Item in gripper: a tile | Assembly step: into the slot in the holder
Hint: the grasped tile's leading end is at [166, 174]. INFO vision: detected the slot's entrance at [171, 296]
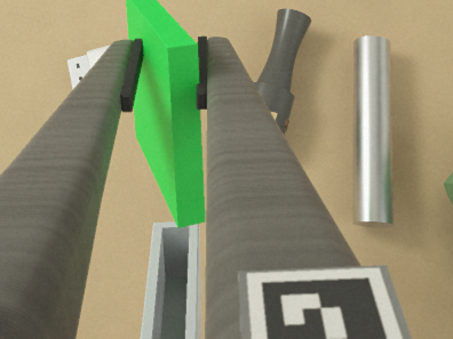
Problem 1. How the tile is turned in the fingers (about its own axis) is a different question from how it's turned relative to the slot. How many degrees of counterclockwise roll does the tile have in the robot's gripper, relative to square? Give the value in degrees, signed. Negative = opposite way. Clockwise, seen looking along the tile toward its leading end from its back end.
17
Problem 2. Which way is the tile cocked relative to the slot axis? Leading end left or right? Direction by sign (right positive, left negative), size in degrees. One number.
0
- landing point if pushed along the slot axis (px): [170, 231]
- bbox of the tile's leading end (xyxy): [135, 133, 205, 228]
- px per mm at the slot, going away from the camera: 3.1
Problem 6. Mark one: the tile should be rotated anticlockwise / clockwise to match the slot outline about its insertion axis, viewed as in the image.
clockwise
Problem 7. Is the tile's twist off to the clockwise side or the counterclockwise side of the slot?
counterclockwise
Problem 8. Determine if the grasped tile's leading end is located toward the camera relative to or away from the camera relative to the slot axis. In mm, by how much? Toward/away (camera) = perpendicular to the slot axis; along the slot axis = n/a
away, 24.1 mm
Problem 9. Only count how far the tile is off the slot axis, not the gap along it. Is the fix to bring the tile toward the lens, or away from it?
Toward the lens, 24.1 mm.
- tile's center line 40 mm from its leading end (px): [157, 35]
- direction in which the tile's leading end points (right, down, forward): [0.03, 0.96, 0.26]
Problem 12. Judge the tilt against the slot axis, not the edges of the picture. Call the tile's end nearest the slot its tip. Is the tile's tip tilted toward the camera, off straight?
Yes.
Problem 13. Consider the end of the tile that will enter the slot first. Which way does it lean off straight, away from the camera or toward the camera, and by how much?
Toward the camera, 5°
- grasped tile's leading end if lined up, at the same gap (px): [167, 234]
